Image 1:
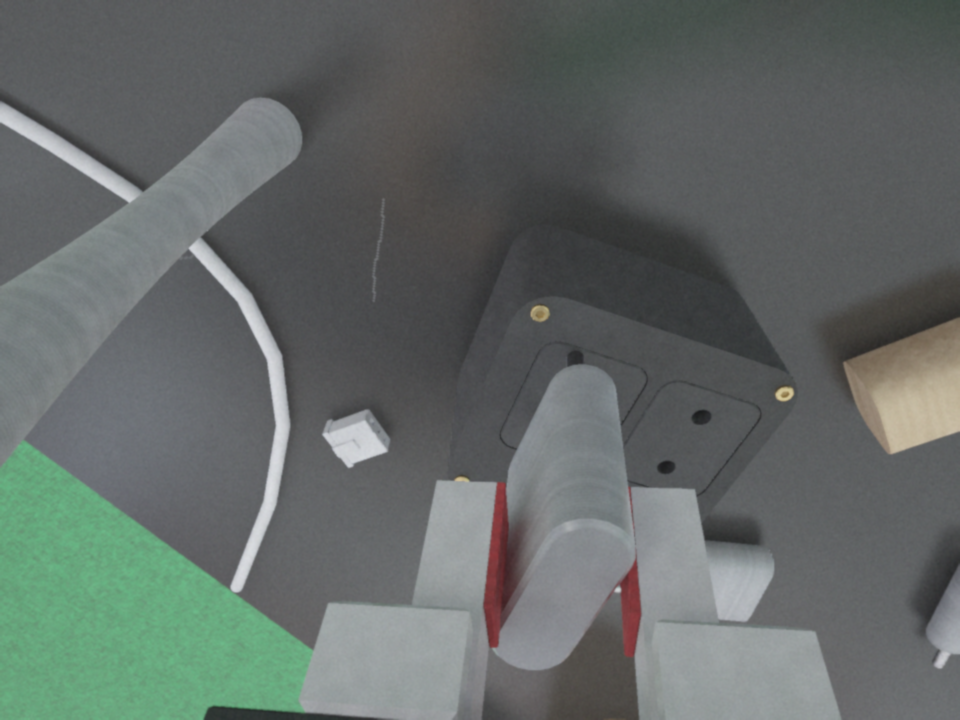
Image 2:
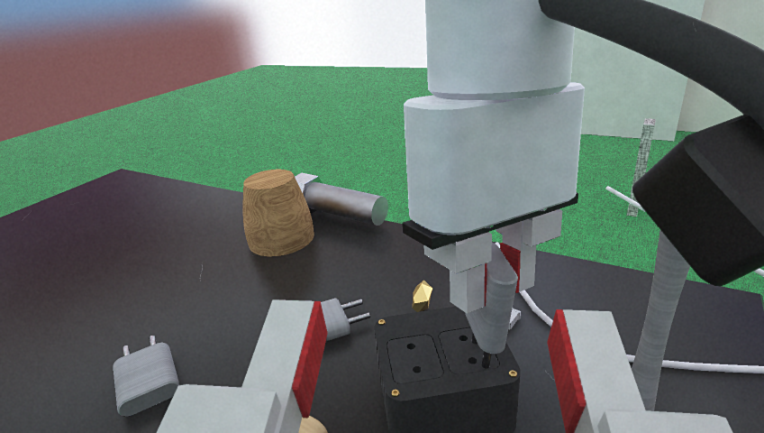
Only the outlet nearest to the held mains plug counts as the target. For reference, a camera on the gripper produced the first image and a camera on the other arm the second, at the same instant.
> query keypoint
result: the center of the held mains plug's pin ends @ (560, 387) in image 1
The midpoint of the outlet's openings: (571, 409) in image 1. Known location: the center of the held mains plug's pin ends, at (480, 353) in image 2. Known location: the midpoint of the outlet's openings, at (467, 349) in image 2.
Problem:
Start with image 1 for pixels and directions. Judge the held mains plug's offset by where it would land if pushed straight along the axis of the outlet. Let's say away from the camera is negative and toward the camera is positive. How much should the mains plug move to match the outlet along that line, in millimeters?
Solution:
-8.0 mm
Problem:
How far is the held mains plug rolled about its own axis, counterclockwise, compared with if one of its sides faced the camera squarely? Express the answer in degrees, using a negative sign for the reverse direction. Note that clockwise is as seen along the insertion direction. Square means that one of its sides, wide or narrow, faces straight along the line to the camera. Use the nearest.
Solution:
-22.3
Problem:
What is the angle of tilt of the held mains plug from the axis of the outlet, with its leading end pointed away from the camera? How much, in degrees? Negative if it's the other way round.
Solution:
+4.2
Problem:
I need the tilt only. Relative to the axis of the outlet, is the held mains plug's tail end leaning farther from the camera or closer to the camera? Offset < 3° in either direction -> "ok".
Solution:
Closer
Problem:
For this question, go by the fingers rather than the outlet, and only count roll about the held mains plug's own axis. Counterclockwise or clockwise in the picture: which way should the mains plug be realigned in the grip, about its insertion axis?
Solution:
counterclockwise
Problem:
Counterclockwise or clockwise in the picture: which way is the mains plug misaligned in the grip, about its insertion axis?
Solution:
clockwise
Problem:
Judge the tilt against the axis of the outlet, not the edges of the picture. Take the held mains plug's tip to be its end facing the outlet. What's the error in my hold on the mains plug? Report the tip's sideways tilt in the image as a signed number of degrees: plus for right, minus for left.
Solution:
3.6°
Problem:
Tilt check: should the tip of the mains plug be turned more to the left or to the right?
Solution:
left
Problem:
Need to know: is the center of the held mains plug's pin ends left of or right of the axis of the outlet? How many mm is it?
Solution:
Left, 2.1 mm
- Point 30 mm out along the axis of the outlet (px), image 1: (581, 493)
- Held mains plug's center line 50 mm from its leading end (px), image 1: (558, 532)
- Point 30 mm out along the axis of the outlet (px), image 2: (467, 309)
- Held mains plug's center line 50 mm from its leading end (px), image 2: (490, 285)
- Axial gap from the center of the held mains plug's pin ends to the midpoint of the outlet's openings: 0.7 mm
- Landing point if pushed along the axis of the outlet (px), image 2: (480, 354)
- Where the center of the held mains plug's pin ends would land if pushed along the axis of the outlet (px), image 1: (560, 385)
